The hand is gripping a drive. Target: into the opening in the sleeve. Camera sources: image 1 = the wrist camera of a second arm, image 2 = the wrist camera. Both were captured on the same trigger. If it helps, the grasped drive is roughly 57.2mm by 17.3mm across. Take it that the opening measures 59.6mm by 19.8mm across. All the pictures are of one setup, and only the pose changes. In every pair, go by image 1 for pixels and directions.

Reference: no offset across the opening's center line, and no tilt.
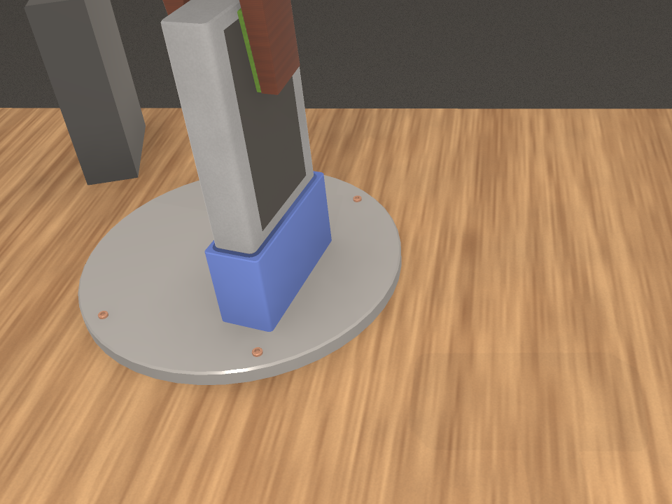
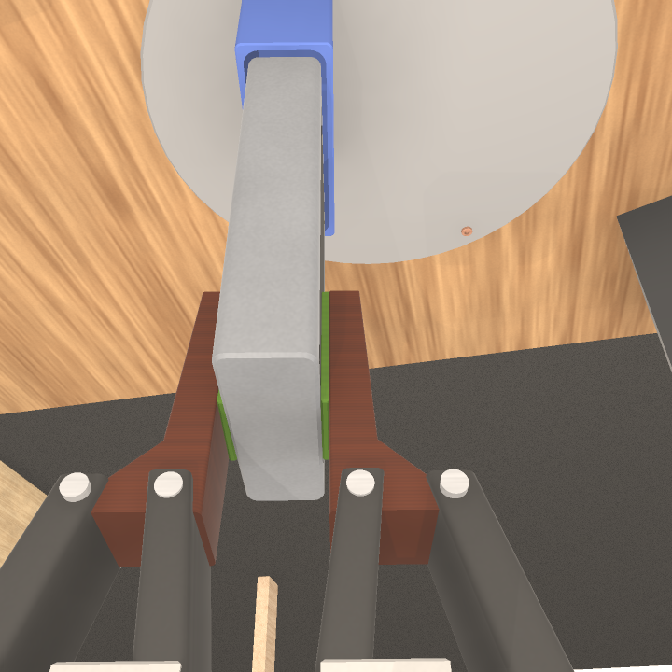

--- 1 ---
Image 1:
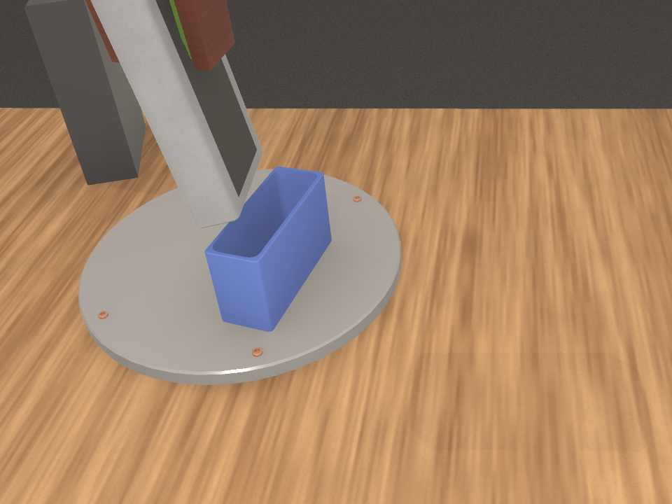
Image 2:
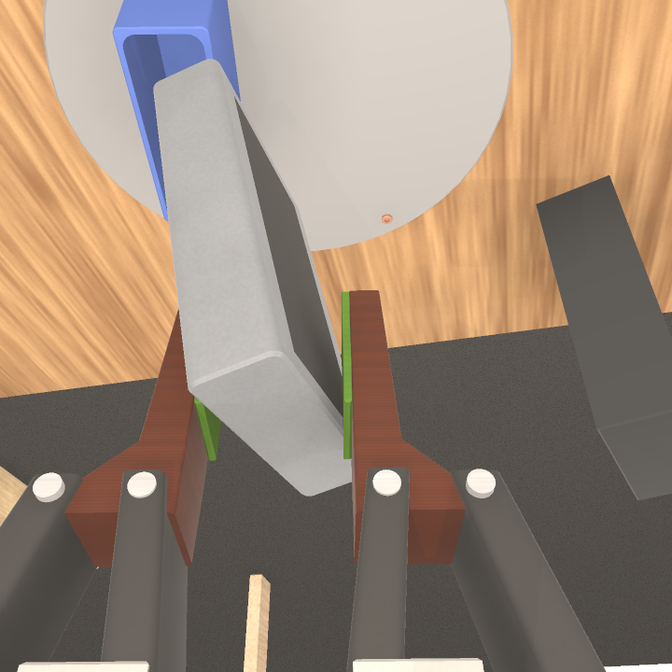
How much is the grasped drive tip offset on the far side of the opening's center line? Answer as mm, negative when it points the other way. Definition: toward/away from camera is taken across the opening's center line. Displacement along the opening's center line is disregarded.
+8.4
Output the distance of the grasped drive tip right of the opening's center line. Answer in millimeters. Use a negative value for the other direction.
-11.9
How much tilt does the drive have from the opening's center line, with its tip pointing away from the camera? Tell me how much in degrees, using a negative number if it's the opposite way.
-7
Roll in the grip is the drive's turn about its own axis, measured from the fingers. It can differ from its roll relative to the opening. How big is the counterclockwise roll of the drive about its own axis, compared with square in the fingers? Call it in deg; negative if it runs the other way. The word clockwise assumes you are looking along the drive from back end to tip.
+18

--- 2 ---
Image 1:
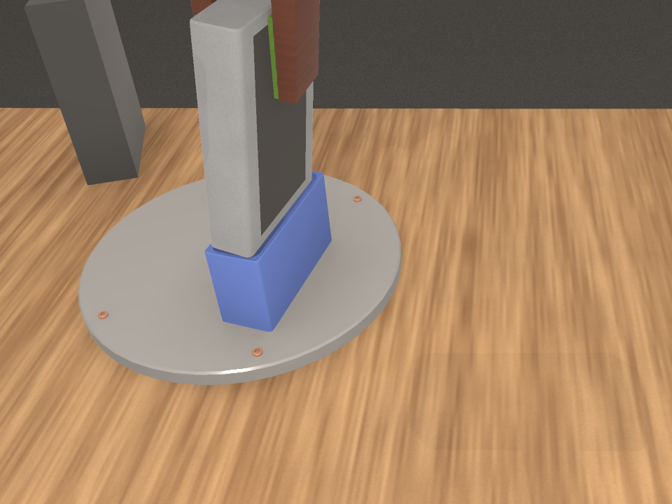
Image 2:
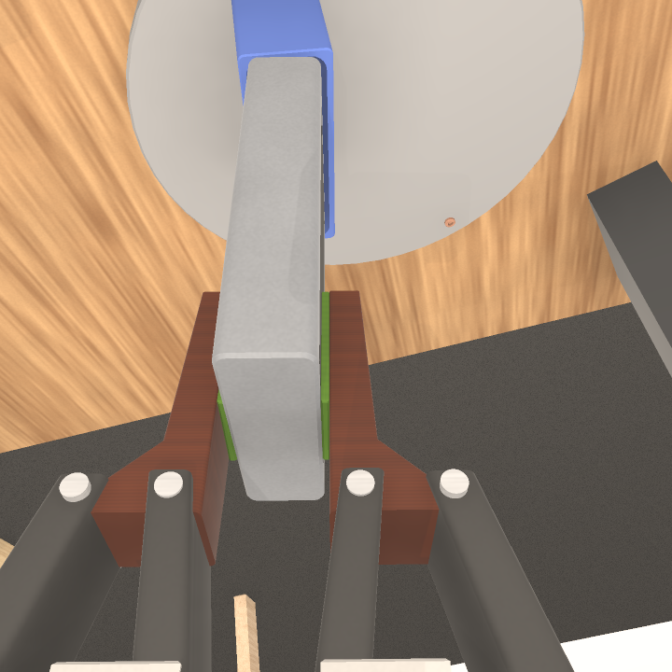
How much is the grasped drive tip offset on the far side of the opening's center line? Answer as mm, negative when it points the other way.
-2.8
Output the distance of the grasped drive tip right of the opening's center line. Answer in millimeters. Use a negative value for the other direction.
-1.3
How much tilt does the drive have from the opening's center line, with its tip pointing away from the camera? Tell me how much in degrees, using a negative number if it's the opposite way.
+4
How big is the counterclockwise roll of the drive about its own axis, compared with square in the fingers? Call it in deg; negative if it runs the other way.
0

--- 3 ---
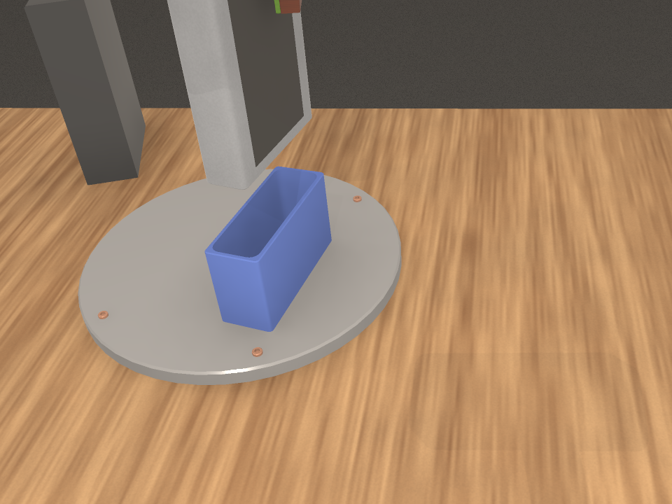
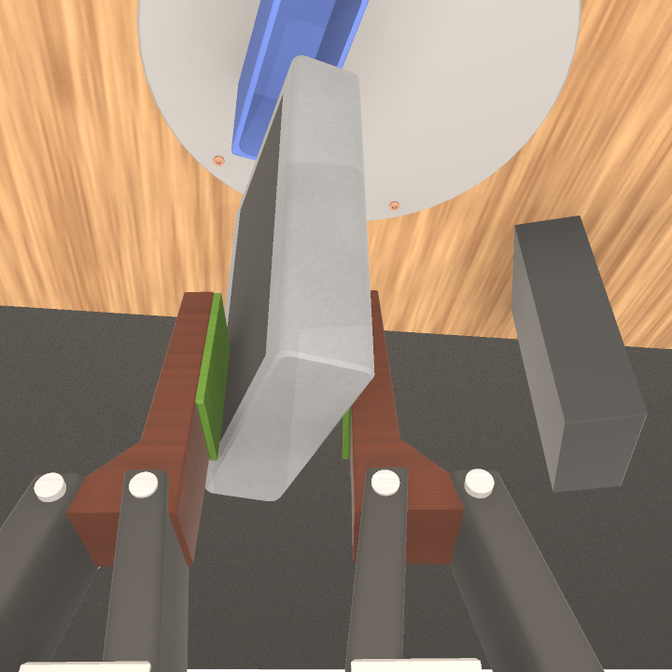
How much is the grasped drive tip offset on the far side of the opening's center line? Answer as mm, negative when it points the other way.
+6.9
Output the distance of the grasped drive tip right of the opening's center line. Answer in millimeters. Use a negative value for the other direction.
+2.4
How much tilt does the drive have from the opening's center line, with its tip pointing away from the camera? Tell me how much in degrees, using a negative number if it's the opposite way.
+1
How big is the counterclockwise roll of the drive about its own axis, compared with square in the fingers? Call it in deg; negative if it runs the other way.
-21

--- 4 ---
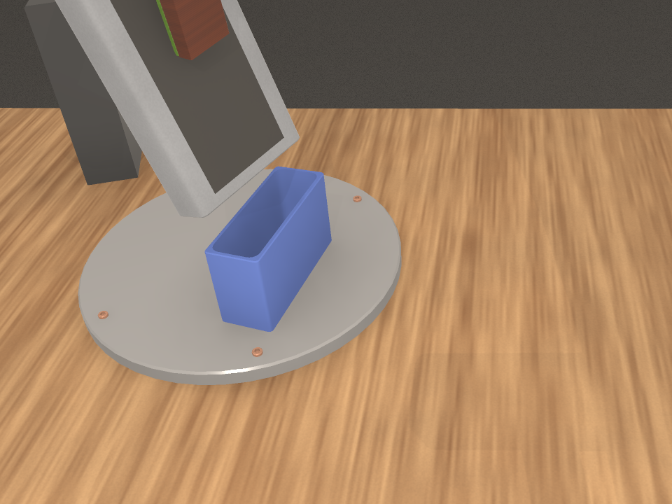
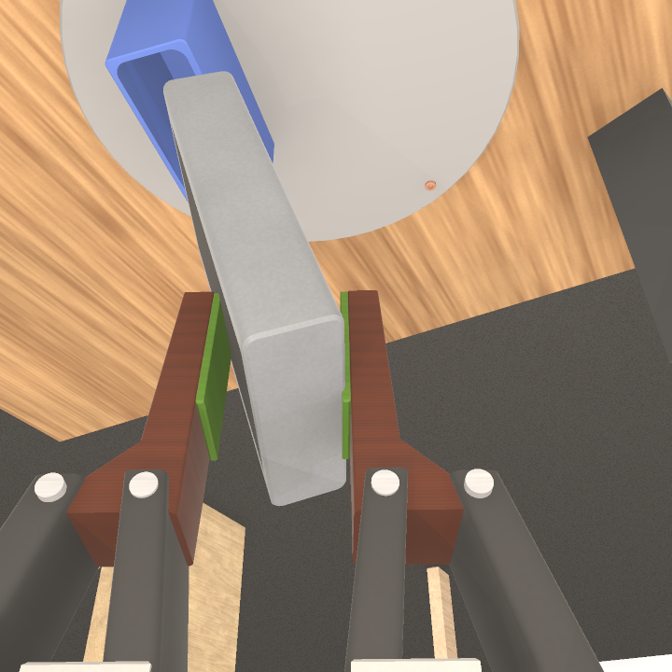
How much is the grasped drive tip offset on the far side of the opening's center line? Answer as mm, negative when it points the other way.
+3.5
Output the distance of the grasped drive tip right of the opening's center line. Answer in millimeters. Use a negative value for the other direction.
-7.2
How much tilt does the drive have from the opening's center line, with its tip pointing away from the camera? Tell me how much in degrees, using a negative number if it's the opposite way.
-10
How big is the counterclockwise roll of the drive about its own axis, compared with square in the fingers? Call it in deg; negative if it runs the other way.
+1
